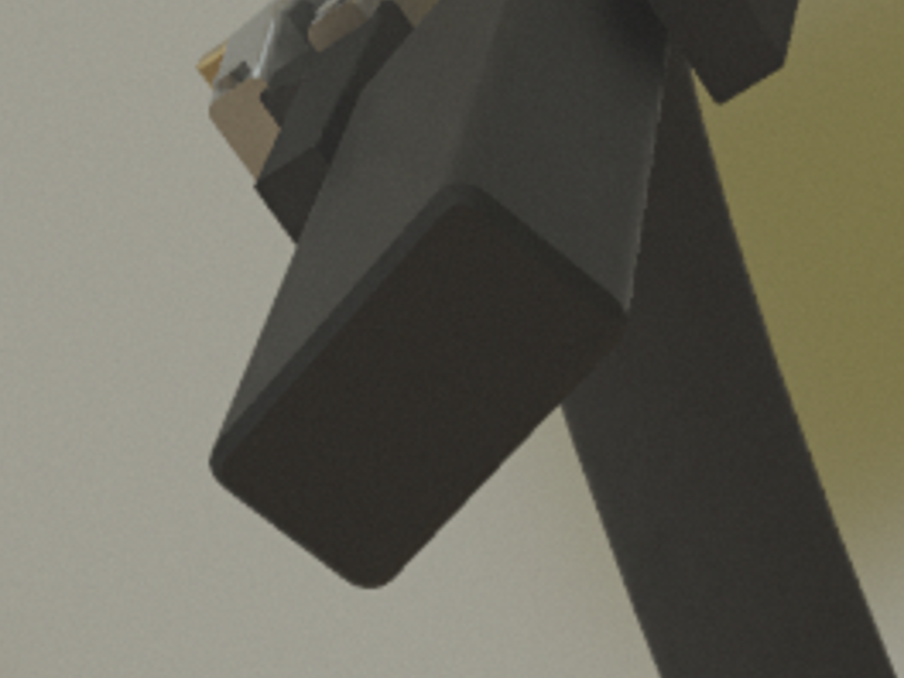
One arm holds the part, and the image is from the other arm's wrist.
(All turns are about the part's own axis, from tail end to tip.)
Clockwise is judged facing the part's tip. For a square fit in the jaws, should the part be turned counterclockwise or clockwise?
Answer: Clockwise
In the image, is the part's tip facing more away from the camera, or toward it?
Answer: Toward
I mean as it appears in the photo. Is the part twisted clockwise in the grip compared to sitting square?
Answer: No
